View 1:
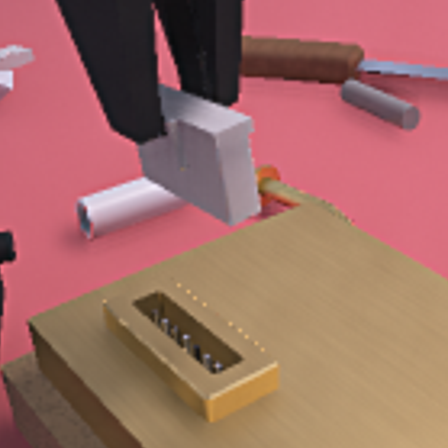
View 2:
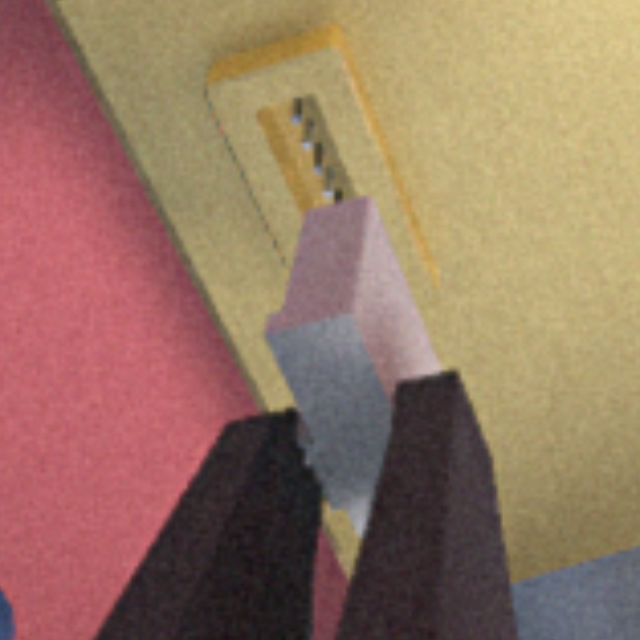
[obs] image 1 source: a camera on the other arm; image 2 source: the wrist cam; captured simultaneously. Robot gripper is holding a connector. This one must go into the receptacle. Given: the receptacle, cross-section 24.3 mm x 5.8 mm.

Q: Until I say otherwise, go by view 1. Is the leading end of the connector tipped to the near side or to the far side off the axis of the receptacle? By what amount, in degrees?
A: Far side, 0.3°
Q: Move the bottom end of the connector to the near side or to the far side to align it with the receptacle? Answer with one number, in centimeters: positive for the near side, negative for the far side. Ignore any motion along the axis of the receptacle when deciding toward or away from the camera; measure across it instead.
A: 0.47
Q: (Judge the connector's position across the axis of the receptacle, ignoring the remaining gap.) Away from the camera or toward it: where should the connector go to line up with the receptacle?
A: Toward it
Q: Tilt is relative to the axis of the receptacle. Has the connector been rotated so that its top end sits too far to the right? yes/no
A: no
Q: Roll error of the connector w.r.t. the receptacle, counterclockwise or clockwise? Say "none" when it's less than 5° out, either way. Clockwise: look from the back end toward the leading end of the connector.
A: none
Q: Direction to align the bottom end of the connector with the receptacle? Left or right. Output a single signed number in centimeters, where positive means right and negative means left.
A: -0.42
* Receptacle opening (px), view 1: [184, 329]
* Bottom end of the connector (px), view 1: [199, 194]
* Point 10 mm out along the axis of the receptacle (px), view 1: [178, 276]
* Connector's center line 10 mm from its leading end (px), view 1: [186, 133]
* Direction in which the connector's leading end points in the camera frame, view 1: [0.17, 0.77, 0.62]
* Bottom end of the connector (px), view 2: [387, 321]
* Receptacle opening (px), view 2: [328, 203]
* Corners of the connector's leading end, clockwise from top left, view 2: [302, 208], [371, 191], [464, 423], [401, 437]
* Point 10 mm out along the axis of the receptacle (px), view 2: [326, 270]
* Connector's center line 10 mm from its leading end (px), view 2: [376, 415]
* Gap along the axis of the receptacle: 2.10 cm
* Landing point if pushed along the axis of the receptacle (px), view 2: [380, 169]
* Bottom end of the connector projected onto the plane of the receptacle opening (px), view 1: [209, 309]
